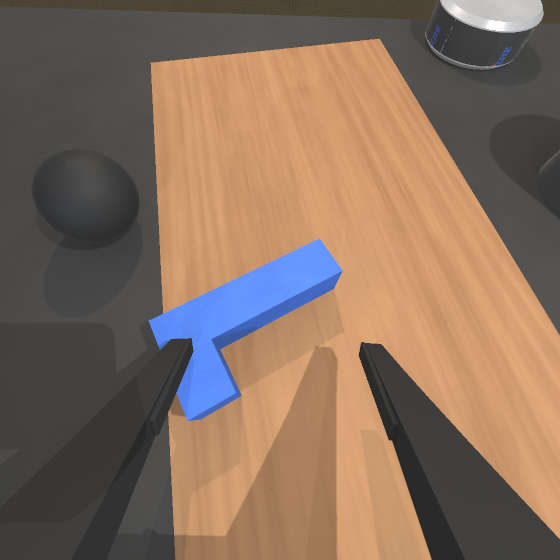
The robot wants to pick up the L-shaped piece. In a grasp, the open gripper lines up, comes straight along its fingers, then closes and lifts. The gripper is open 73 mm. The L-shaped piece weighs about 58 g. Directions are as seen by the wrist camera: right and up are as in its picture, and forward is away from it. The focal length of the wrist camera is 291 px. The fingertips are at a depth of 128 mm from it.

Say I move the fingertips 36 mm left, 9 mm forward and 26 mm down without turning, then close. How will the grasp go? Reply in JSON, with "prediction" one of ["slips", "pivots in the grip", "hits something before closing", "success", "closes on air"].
{"prediction": "slips"}
